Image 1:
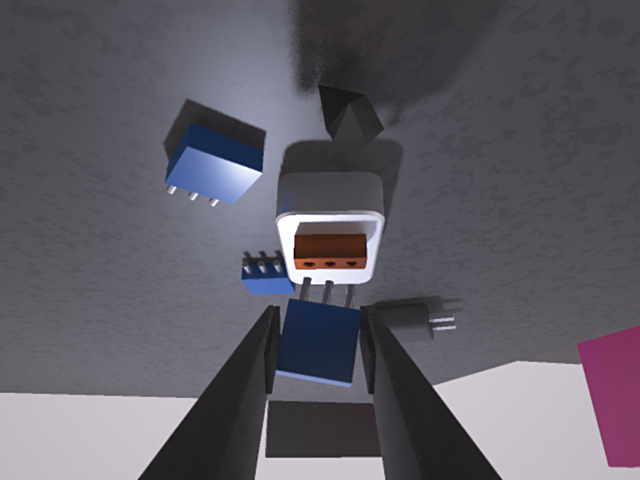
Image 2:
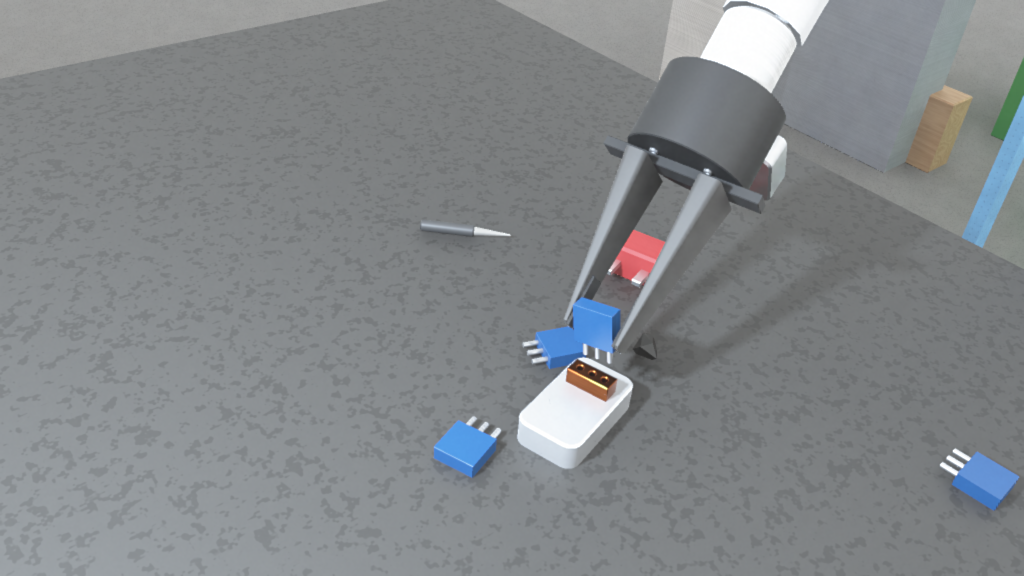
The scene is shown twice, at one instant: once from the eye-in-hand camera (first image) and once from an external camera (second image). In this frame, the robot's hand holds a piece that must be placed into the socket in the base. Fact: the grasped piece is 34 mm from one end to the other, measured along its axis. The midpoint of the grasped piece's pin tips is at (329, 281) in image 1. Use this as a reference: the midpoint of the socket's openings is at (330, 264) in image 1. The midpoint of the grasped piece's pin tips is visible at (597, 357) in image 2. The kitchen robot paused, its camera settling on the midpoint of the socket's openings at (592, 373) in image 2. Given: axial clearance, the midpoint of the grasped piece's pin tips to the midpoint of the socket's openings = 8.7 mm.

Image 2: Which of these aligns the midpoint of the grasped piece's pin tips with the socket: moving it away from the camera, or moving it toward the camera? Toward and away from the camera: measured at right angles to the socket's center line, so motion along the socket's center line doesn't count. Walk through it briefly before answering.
Image 2: leading end at (597, 357), socket at (592, 373)
Image 1: leading end at (329, 281), socket at (330, 264)
Let g be the gap along the axis, d the offset away from image 2's camera, and s the offset to the right in image 2
s ≈ 1.7 mm
In image 2 it looks 9.3 mm out along the axis: 0.75 g + 0.67 d = 9.3
In image 1 it looks 6.2 mm out along the axis: 0.92 g - 0.36 d - 0.16 s = 6.2
Solving: g = 8.7 mm, d = 4.2 mm
Answer: toward
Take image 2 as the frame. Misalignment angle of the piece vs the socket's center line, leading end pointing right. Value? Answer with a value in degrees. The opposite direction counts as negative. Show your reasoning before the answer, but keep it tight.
Leading end at (597, 357)
30 mm back along its center line: (596, 313)
If it were straight, that would be at (604, 316)
The difference has a component of 8.5 px left
At about 1.84 px/mm, that's 8.5 / 1.84 = 4.6 mm
Its rear end leans asin(4.6 / 30) = 9° that way, so its leading end points right
Answer: 9
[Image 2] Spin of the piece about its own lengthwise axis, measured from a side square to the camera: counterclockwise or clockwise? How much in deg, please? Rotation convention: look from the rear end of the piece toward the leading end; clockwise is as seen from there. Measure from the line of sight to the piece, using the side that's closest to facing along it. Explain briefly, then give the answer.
Across its leading end, its midline runs from (583, 352) to (612, 362)
Square to the camera, that would run from (581, 357) to (614, 357)
So it's rolled about 33° clockwise
Answer: clockwise, 33°
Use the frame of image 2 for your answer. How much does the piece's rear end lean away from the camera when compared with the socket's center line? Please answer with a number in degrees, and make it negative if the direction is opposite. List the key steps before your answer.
If it were straight, the piece would be seen about 49° from end-on
It's seen about 54° from end-on
Its rear end leans 54 - 49 = 5° away from the camera, so its leading end points toward the camera
Answer: 5
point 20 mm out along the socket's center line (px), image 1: (330, 315)
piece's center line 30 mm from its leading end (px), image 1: (315, 366)
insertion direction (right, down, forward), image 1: [0.00, -0.90, 0.44]
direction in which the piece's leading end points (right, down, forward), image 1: [0.17, -0.89, 0.43]
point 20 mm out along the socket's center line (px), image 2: (596, 346)
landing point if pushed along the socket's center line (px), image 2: (596, 368)
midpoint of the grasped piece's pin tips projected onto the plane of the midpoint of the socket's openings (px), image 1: (329, 259)
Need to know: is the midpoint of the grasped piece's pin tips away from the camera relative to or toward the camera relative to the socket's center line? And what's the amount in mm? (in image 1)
toward, 4.6 mm
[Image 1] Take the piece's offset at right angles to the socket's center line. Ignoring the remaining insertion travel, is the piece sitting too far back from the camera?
No.
